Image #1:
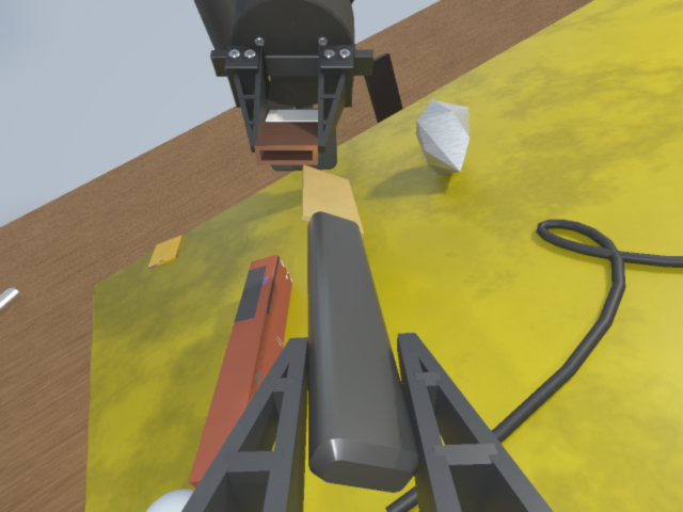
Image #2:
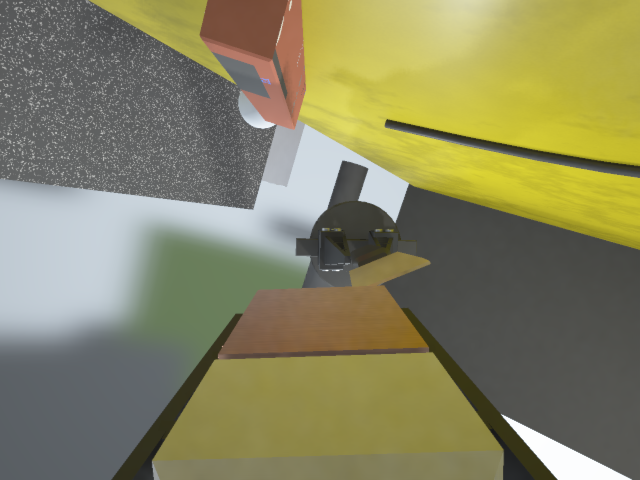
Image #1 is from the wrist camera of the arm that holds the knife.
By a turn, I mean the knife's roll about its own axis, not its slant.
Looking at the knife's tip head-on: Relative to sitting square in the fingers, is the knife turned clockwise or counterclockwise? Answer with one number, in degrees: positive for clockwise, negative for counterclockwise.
-23.4
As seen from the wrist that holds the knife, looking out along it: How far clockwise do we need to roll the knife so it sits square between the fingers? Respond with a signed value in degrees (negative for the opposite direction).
-23.4
